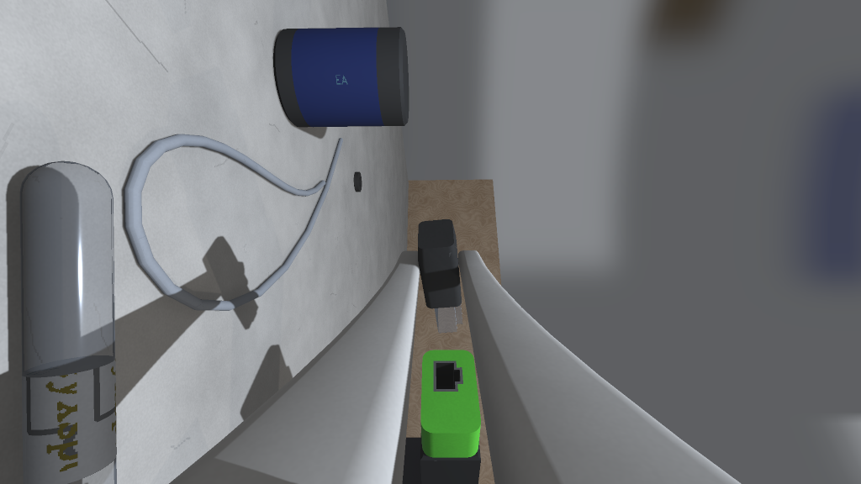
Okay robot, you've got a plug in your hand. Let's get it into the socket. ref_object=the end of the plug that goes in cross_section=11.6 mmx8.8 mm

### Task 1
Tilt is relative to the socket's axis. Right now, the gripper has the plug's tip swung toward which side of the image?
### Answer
Right

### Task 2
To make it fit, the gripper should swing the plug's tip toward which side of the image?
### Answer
Left

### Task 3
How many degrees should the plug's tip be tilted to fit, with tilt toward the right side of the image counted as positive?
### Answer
-5°

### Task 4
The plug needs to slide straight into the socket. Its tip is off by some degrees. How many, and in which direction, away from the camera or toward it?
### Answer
7 degrees, away from the camera.

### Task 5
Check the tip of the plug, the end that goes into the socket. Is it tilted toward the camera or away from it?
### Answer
Away from it

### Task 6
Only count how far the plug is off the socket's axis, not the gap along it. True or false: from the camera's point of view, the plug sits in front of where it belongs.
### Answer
False
